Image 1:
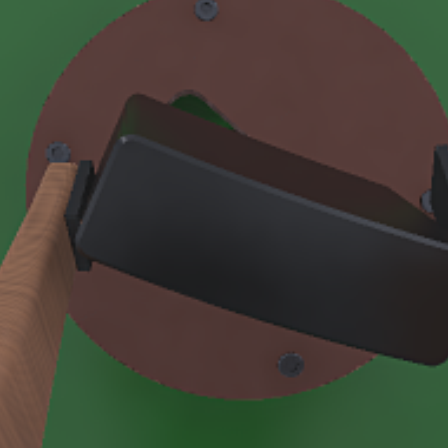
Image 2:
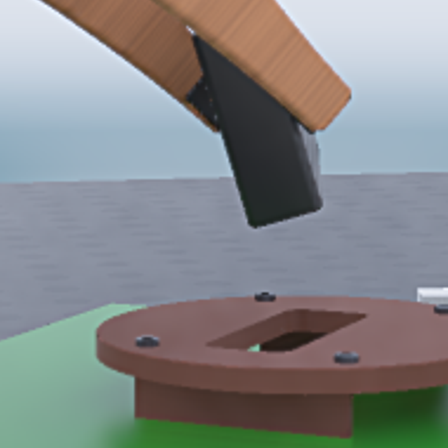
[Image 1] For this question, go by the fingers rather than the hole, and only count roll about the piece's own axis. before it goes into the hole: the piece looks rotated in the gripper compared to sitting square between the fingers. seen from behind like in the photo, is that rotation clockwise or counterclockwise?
clockwise
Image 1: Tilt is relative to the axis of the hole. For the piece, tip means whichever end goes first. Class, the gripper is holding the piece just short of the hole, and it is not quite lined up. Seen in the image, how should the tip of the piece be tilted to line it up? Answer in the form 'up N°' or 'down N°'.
down 19°
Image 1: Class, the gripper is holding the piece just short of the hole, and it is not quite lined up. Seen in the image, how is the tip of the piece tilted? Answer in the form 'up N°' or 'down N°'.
up 19°
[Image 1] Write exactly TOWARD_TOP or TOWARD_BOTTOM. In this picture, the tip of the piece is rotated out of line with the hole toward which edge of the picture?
TOWARD_TOP
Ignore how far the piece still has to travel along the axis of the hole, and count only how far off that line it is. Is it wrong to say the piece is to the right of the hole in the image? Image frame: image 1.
Yes
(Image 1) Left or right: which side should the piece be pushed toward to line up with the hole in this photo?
right
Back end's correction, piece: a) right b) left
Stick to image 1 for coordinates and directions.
b
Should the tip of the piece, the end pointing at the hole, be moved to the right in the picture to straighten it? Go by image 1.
Yes
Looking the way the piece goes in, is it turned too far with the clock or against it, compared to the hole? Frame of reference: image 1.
Against it
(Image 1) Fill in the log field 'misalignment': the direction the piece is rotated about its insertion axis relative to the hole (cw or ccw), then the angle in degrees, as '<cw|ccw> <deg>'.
ccw 21
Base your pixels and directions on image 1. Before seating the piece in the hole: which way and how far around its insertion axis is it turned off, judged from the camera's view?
counterclockwise 21°
